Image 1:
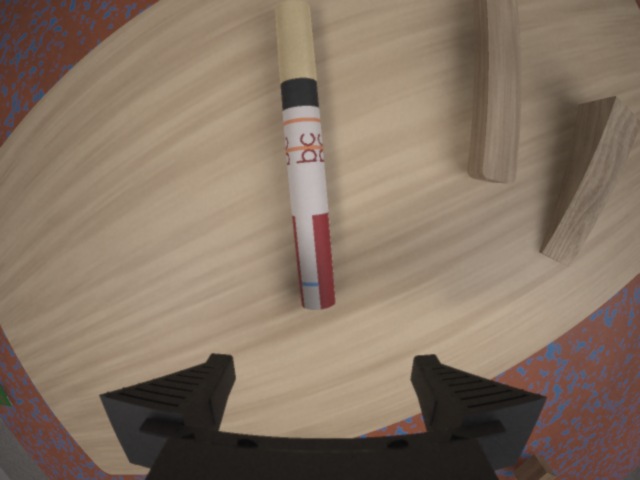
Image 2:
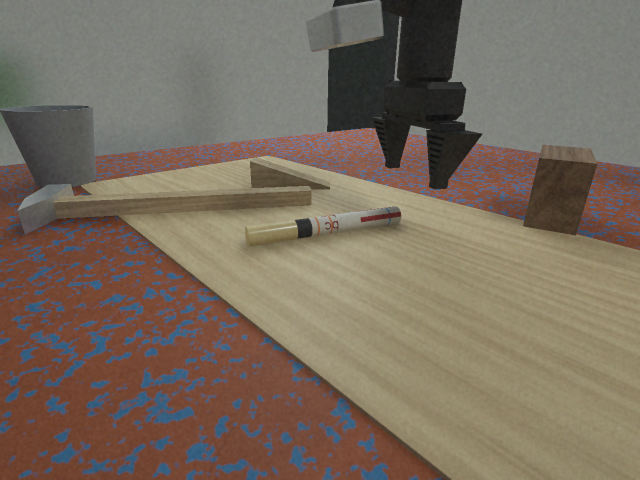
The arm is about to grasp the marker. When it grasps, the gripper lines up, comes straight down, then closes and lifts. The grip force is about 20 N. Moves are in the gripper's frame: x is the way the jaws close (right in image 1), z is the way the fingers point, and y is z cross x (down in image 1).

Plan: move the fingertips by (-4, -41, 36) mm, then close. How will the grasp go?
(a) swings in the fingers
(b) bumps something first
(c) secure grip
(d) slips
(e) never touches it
c

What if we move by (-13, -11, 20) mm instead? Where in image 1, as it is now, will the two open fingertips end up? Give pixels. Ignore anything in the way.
(215, 319) and (372, 323)

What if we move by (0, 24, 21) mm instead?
(251, 384) and (394, 384)

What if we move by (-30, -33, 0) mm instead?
(153, 286) and (335, 292)

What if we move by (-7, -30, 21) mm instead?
(225, 278) and (389, 279)

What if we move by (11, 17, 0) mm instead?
(266, 401) and (431, 397)

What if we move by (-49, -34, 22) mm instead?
(142, 267) and (287, 271)

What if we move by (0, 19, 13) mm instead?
(247, 386) and (399, 387)
